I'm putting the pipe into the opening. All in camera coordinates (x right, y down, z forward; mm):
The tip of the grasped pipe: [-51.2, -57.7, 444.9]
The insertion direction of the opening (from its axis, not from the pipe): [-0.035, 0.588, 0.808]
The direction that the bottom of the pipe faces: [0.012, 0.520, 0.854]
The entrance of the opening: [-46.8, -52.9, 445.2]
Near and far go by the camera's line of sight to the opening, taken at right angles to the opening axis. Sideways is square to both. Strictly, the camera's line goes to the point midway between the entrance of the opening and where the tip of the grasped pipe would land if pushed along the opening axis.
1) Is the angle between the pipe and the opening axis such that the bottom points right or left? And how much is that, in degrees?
3 deg right
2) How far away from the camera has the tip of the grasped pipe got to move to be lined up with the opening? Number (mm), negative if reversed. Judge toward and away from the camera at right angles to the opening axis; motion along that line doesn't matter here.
-4
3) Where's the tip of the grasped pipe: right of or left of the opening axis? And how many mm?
4 mm left
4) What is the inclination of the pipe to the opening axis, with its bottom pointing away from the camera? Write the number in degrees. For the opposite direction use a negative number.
+4
